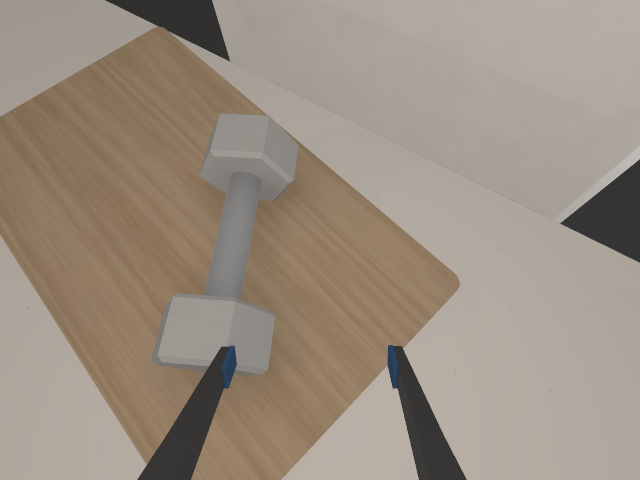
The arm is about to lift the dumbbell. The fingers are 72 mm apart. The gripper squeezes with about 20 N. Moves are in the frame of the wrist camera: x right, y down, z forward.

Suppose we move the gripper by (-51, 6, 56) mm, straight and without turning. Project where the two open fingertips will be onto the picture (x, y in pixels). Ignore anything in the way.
(174, 336) and (288, 335)

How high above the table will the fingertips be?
38 mm

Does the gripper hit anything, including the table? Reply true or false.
true
